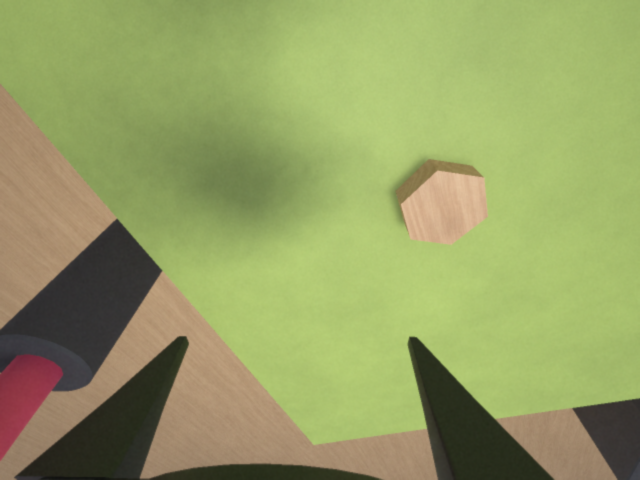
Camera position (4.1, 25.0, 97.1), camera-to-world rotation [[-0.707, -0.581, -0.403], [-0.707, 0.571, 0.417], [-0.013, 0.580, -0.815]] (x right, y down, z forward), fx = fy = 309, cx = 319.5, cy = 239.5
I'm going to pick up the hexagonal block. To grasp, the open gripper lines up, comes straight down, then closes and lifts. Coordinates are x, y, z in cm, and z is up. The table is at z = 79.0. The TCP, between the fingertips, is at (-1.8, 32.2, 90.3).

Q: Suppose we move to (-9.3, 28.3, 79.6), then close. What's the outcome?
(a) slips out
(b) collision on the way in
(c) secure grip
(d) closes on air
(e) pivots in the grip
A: a

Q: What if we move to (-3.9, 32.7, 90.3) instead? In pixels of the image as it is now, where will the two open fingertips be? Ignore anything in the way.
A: (228, 369) and (429, 370)

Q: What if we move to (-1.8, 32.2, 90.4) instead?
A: (187, 340) and (408, 341)

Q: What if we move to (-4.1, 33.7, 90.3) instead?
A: (218, 381) and (410, 382)

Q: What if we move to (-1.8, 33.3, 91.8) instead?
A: (152, 394) and (389, 395)
